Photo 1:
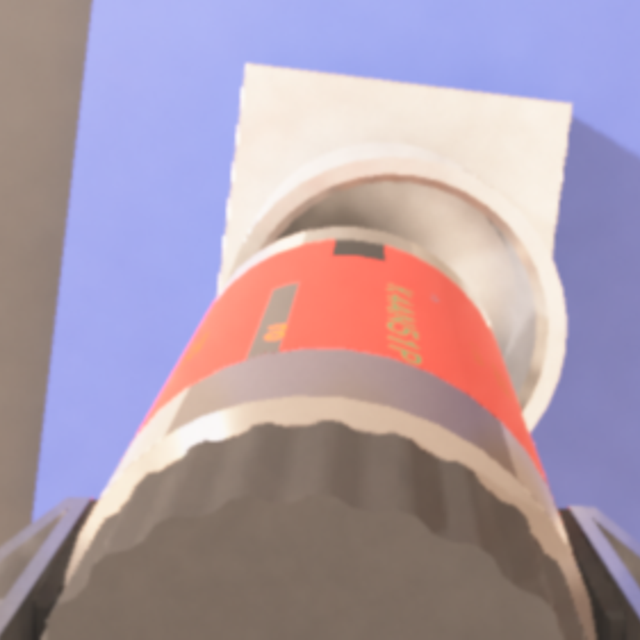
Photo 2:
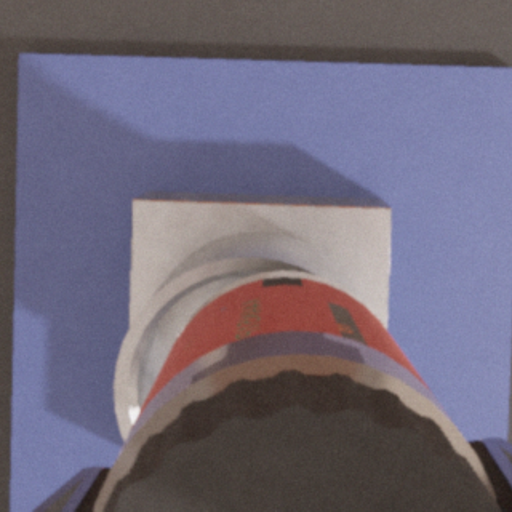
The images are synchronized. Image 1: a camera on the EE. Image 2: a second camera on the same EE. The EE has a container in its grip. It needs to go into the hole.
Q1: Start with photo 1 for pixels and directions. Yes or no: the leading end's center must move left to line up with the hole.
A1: No
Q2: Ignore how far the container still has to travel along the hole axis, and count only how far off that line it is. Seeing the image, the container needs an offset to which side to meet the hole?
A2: The right
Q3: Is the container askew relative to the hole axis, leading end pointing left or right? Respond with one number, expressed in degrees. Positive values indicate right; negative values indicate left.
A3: 4
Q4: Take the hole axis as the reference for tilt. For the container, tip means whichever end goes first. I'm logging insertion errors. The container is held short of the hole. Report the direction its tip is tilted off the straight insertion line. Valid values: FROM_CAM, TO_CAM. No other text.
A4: TO_CAM
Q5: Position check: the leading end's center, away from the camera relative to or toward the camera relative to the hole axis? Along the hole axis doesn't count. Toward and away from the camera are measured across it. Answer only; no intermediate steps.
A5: Away
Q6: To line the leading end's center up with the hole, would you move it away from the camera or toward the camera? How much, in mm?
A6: Toward, 3.5 mm
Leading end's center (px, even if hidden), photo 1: (347, 368)
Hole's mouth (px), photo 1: (392, 328)
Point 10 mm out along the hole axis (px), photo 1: (396, 345)
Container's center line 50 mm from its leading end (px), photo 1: (330, 549)
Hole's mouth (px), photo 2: (249, 392)
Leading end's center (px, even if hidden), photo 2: (283, 388)
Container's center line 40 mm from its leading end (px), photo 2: (290, 473)
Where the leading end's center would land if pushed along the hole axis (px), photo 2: (284, 371)
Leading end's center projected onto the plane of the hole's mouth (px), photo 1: (346, 350)
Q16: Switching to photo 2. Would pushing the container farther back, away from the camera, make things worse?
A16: No
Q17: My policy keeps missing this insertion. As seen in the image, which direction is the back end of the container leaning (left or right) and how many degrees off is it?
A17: Right, 3 degrees
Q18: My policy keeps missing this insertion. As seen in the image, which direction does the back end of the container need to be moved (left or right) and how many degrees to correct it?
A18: Left, 3 degrees
